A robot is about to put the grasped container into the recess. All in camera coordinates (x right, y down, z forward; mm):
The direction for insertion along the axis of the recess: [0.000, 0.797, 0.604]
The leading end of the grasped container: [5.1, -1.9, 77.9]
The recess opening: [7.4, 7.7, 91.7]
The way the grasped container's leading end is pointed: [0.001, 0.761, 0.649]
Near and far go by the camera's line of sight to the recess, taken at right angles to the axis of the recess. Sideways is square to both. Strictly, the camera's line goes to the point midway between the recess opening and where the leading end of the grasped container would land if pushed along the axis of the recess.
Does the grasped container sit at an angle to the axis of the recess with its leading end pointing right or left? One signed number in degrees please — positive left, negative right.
0

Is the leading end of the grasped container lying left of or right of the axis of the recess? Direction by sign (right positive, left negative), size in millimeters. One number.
-1.7

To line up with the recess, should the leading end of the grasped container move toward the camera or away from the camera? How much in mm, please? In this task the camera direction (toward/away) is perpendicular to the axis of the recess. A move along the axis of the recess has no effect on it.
Away, 5.4 mm

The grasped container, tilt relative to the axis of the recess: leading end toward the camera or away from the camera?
Away
